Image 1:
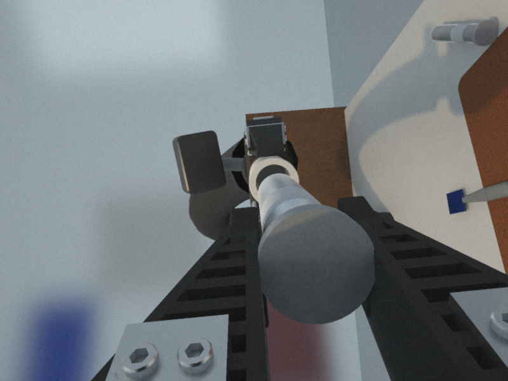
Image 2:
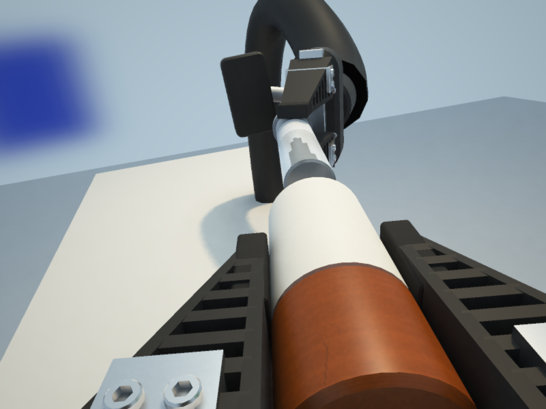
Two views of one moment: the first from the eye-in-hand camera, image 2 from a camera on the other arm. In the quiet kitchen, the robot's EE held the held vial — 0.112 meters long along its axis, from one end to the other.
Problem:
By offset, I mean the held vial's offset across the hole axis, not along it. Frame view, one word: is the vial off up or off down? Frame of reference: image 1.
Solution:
down

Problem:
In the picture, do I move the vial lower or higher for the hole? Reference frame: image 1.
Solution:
Move it higher in the picture.
